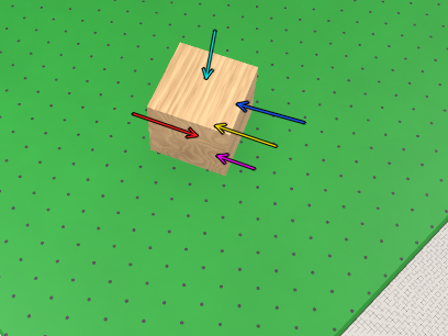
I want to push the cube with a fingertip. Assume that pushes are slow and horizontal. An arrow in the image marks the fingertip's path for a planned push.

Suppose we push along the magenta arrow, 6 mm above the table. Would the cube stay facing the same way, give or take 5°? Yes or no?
No
